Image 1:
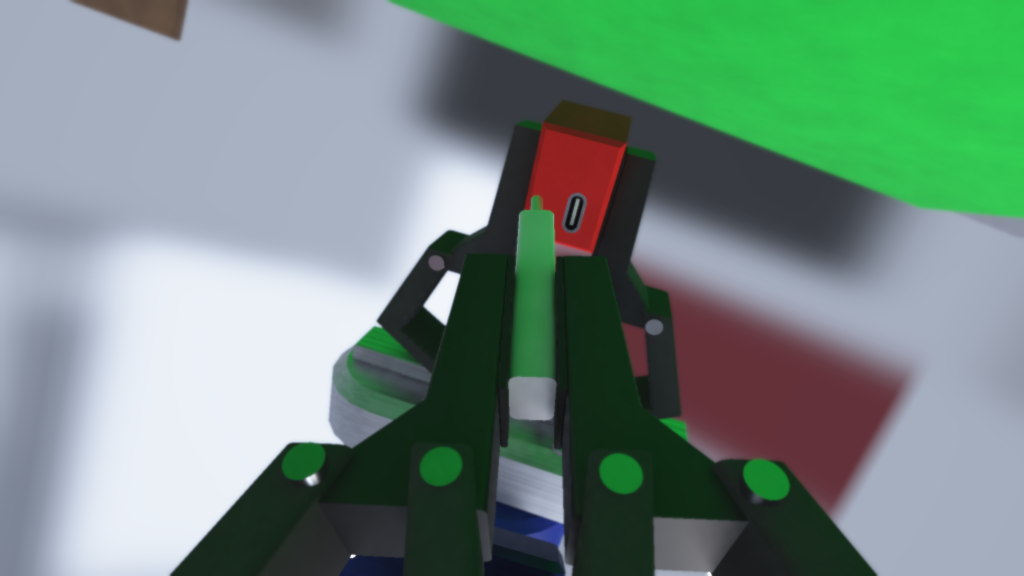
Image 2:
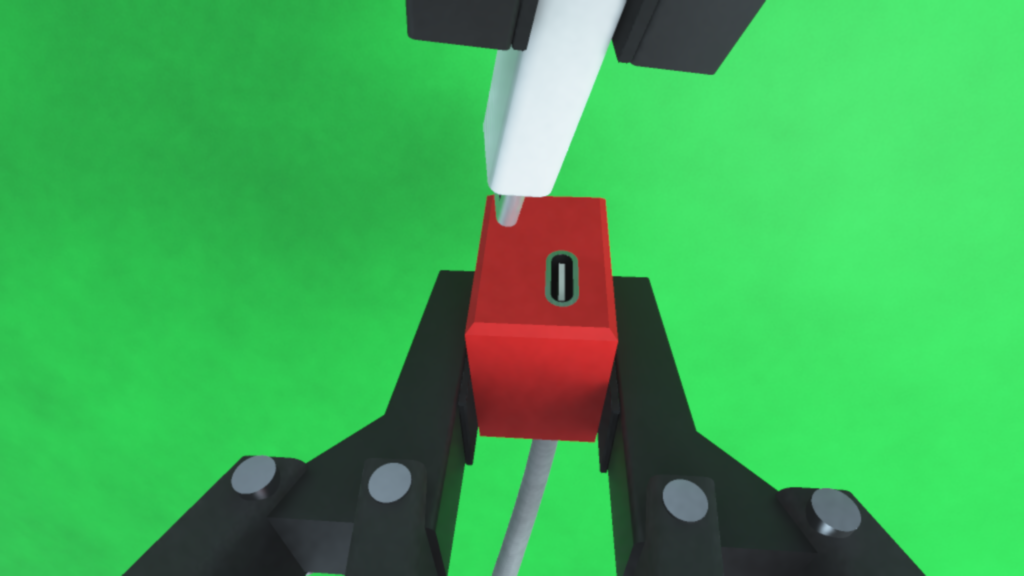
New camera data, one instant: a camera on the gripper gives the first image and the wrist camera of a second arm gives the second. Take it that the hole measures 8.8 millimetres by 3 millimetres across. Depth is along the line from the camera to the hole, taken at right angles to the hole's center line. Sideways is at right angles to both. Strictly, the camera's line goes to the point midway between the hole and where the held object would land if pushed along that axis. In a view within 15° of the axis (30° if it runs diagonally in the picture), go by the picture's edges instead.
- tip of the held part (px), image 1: [536, 211]
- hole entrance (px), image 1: [574, 213]
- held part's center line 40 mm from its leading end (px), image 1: [533, 356]
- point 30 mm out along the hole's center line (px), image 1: [552, 272]
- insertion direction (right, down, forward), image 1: [0.24, -0.48, 0.84]
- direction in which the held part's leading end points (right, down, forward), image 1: [0.05, -0.68, 0.73]
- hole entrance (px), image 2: [561, 277]
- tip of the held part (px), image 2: [504, 200]
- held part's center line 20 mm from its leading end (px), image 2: [545, 55]
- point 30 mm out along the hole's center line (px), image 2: [579, 46]
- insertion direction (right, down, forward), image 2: [0.02, 0.67, 0.74]
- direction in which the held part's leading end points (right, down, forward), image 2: [-0.19, 0.49, 0.85]
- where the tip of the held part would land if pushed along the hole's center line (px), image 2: [506, 261]
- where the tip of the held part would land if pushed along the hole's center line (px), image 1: [545, 194]
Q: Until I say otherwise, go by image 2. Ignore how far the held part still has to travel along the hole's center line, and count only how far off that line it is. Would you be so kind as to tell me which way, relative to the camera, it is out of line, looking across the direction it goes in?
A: Away from the camera
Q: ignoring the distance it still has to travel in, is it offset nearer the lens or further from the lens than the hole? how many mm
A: further from the lens, 3 mm
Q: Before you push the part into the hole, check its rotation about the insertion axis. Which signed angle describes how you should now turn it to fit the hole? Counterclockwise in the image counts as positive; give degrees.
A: -10°
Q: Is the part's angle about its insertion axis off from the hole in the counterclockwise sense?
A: Yes.
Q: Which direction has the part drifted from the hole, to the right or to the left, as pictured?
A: It has drifted to the left.
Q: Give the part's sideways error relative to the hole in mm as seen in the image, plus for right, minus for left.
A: -7 mm
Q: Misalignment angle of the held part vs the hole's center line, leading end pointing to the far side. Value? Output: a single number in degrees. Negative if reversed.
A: 12
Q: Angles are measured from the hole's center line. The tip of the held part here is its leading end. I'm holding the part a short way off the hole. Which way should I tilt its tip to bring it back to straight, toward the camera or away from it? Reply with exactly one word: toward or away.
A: toward
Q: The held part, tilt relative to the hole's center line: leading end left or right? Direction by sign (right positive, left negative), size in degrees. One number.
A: -13
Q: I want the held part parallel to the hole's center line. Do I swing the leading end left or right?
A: right
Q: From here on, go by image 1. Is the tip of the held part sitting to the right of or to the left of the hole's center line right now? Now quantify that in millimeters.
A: left, 8 mm
